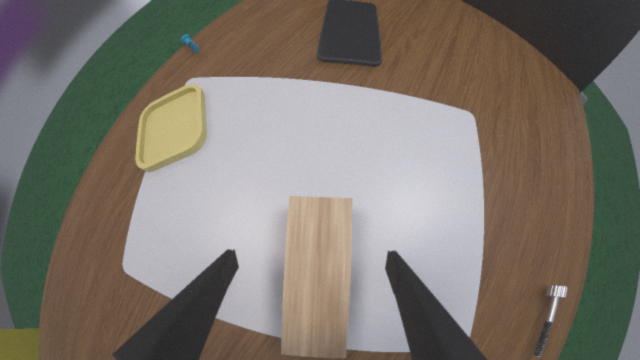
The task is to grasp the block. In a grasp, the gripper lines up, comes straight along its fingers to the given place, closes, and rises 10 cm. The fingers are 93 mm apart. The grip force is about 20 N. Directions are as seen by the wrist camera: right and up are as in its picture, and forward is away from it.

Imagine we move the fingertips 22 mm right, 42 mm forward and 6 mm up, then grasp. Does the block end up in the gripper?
Yes.

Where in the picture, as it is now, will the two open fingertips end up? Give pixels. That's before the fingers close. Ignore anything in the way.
(281, 235) and (398, 233)

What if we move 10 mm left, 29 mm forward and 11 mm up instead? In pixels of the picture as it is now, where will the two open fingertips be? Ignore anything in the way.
(237, 231) and (362, 232)

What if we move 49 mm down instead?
(244, 320) and (379, 323)
